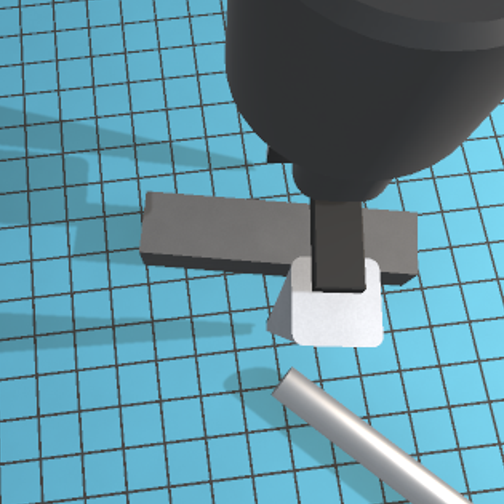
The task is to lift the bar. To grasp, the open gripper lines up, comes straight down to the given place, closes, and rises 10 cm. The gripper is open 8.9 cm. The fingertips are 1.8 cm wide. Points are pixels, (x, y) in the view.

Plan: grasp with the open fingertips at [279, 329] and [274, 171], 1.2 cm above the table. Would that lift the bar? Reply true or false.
true
